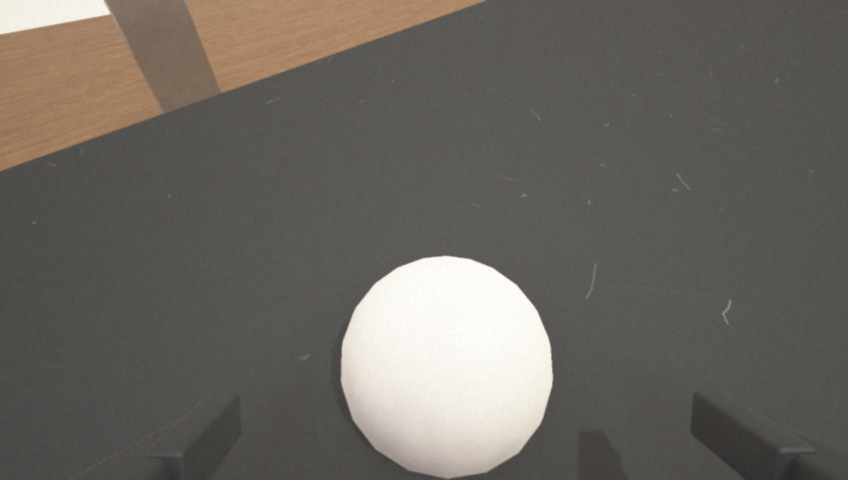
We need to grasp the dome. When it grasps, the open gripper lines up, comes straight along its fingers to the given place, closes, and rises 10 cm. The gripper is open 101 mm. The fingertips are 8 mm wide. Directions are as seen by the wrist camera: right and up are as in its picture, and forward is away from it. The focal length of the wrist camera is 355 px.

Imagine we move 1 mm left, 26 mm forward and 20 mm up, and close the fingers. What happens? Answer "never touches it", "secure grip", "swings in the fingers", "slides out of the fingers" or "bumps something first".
slides out of the fingers

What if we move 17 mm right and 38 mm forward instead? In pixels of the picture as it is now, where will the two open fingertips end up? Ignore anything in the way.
(353, 357) and (656, 356)
